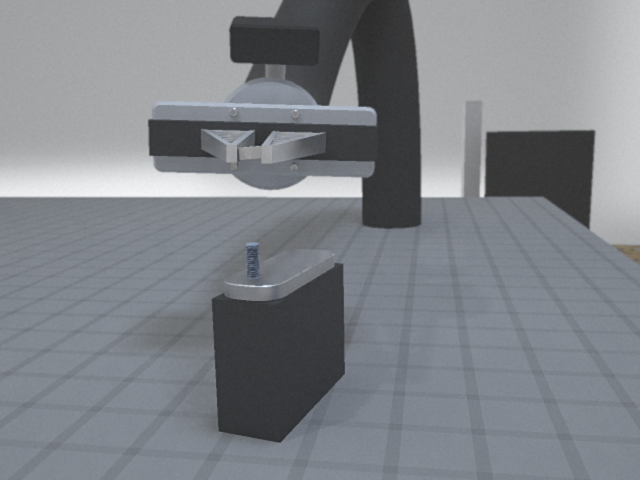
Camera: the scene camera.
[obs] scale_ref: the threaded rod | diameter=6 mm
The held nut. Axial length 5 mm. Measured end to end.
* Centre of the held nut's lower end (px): (251, 159)
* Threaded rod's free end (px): (252, 243)
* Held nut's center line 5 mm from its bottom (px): (250, 147)
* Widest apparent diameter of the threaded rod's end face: 13 px
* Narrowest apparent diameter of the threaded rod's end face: 3 px
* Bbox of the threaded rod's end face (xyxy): [245, 242, 259, 245]
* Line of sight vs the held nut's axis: 89°
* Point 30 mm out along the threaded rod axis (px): (249, 173)
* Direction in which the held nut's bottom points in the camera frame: [0.08, 0.98, 0.16]
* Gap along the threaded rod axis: 36 mm
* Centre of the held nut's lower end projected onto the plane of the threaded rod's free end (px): (254, 244)

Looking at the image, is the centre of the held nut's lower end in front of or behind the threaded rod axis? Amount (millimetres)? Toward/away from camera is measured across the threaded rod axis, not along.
Can't tell exactly from this view: somewhere between 7 mm in front and 3 mm behind. I'd look again from closer, or from another side.

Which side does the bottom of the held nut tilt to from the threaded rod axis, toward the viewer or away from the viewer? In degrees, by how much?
Toward, 2°

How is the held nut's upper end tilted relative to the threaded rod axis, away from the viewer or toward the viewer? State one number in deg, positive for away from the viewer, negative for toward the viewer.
2
